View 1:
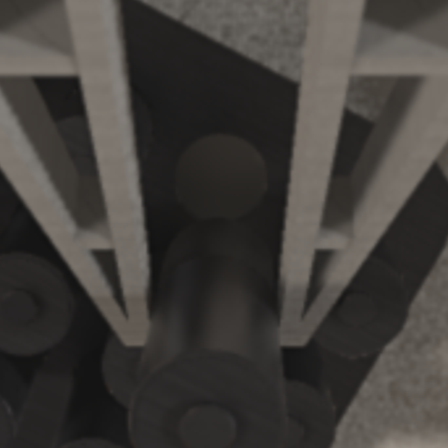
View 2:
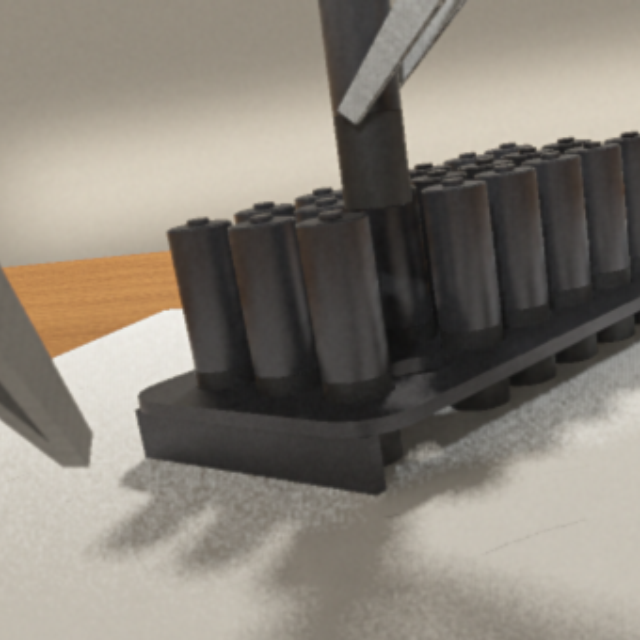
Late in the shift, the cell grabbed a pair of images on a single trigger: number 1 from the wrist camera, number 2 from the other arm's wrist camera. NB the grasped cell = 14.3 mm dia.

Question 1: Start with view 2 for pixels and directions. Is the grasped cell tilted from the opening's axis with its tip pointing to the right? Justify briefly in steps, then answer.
Tip at (378, 206)
30 mm back along its center line: (360, 54)
If it were straight, that would be at (356, 54)
The difference has a component of 4.0 px to the right
At about 5.01 px/mm, that's 4.0 / 5.01 = 0.8 mm
Its tail end leans asin(0.8 / 30) = 2° that way, so its tip points to the left
=> No

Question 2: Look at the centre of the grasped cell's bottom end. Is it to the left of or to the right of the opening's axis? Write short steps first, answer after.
Tip at (378, 206), opening at (419, 365)
Gap along the axis ≈ 34.6 mm
Pushed straight in, it lands at (402, 366)
Its miss has a component of 17.2 px to the left
Scale that way ≈ 4.61 px/mm
Offset = 17.2 / 4.61 = 3.7 mm
=> Left

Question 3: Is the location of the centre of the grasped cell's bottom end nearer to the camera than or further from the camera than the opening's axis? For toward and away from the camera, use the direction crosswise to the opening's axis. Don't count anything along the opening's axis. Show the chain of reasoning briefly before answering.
View 2: tip at (378, 206), opening at (419, 365)
View 1: tip at (218, 270), opening at (220, 181)
Let g be the gap along the axis, d the offset away from view 2's camera, and s the offset to the right in view 2
s ≈ -3.7 mm
In view 2 it looks 33.9 mm out along the axis: 0.97 g + 0.24 d = 33.9
In view 1 it looks -0.6 mm across the axis (right is positive): -0.98 d - 0.22 s = -0.6
Solving: g = 34.6 mm, d = 1.4 mm
=> Further
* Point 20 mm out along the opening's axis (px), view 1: (221, 212)
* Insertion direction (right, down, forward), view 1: [0.00, -0.35, 0.94]
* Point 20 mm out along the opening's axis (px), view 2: (406, 274)
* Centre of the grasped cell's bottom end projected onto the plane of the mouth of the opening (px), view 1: (217, 205)
